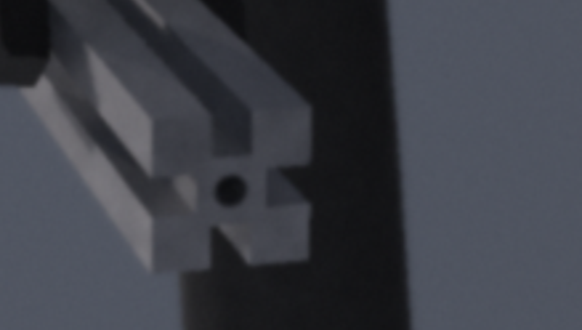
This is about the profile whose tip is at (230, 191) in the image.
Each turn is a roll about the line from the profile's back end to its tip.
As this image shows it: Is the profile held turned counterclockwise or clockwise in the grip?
Counterclockwise
